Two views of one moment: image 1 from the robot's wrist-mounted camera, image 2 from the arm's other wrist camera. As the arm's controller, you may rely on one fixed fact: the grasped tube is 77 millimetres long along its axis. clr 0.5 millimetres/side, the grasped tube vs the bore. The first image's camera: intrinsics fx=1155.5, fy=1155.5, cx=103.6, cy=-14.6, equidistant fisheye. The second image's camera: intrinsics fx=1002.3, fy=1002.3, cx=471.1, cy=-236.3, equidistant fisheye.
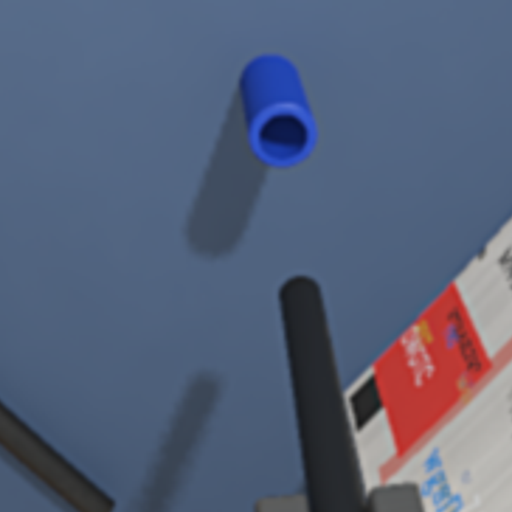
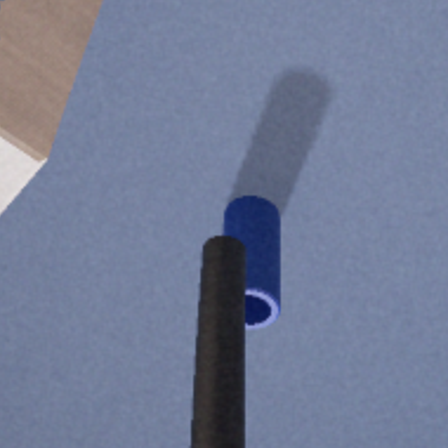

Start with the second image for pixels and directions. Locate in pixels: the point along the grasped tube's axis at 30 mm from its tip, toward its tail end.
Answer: [218, 408]
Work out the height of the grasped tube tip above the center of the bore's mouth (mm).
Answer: 9 mm
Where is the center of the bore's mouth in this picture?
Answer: [249, 310]
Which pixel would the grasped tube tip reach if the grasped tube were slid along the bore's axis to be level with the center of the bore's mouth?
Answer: [227, 212]
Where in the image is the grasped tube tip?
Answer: [224, 251]
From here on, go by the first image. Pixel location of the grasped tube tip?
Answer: [299, 294]
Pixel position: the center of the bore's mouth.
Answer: [283, 136]
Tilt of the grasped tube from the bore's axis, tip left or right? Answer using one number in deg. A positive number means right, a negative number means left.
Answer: 1
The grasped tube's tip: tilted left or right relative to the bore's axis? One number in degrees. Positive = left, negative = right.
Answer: -1
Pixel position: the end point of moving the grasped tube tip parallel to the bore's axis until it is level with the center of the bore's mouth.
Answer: [294, 266]
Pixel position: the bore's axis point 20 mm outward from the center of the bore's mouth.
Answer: [297, 192]
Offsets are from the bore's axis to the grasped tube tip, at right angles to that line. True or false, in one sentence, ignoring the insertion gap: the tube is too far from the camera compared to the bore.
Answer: True, it is too far from the camera.
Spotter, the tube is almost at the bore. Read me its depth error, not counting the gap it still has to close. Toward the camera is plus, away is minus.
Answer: -22 mm
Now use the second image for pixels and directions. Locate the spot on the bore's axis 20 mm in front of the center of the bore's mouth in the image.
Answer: [247, 400]
